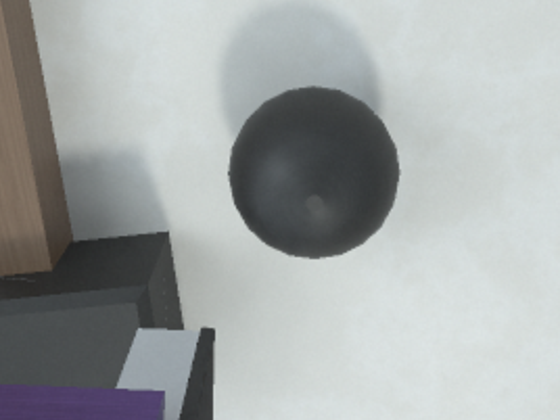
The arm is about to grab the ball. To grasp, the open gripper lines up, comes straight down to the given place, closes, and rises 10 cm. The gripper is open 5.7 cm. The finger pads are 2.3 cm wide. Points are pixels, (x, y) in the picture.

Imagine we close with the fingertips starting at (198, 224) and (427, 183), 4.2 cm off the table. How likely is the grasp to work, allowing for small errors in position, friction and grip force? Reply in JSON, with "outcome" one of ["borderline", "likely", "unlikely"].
{"outcome": "unlikely"}
